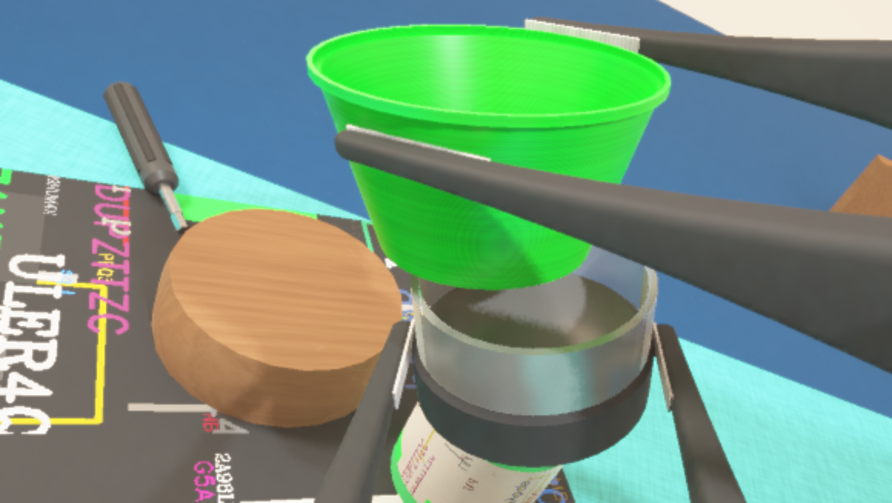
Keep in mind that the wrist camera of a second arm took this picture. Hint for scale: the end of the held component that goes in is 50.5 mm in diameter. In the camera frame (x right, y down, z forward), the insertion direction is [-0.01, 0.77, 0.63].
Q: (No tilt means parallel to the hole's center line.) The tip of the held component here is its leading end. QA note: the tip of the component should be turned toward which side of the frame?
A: Right
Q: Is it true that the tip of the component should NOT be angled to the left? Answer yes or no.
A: yes
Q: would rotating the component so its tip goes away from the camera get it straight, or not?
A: yes
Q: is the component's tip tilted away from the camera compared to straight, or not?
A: no
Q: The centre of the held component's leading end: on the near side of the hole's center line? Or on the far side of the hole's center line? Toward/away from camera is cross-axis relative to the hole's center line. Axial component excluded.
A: far side
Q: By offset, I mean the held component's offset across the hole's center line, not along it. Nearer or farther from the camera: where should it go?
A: nearer
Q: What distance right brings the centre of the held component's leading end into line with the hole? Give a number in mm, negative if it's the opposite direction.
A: 11.5
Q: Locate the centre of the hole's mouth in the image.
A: [534, 275]
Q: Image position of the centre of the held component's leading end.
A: [485, 238]
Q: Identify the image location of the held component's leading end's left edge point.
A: [380, 233]
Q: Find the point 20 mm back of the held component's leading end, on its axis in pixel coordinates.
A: [488, 159]
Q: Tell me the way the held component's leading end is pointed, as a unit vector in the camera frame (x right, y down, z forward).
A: [-0.07, 0.84, 0.54]
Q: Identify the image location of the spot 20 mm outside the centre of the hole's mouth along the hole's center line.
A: [535, 200]
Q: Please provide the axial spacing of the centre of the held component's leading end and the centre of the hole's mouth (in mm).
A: 4.0
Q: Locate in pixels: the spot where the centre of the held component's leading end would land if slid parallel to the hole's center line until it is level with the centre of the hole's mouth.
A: [486, 252]
